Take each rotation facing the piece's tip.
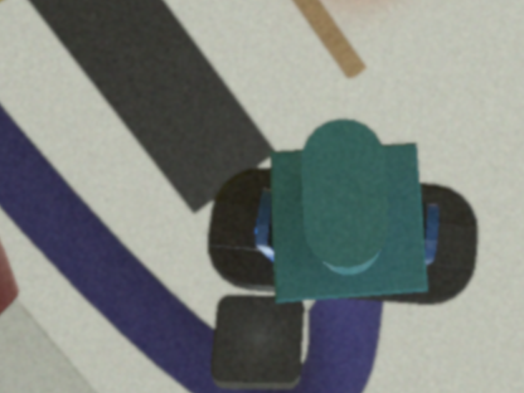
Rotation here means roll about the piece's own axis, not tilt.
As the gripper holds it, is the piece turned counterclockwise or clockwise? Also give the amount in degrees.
Counterclockwise, 9°
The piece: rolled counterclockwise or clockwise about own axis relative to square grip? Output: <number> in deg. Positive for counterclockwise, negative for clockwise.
9
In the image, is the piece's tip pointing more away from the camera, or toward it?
Toward
